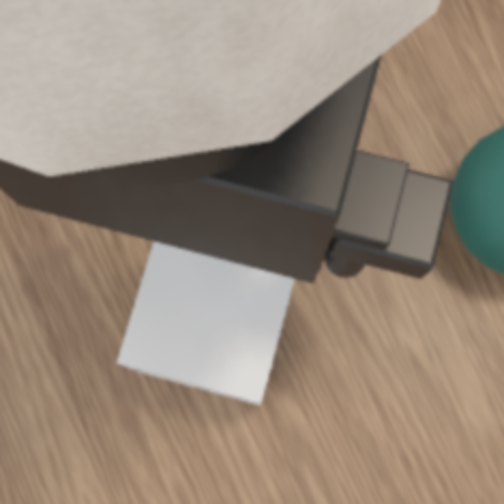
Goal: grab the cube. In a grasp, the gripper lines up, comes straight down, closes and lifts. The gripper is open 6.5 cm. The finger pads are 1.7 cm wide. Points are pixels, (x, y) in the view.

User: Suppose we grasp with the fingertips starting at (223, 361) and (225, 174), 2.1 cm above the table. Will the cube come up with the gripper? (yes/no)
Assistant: no
